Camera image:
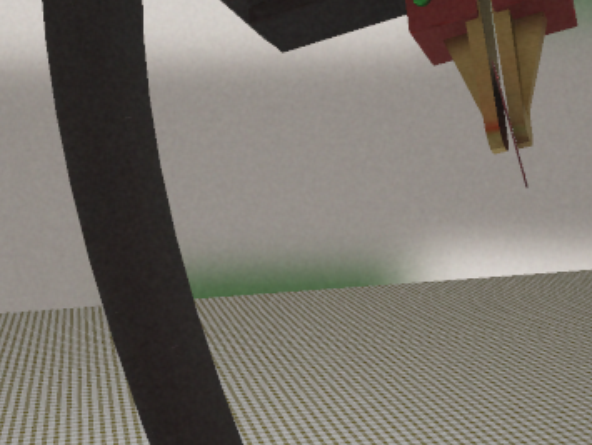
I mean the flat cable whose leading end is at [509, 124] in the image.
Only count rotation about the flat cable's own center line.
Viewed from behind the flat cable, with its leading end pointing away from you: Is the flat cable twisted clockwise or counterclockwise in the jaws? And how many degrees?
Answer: 4° clockwise
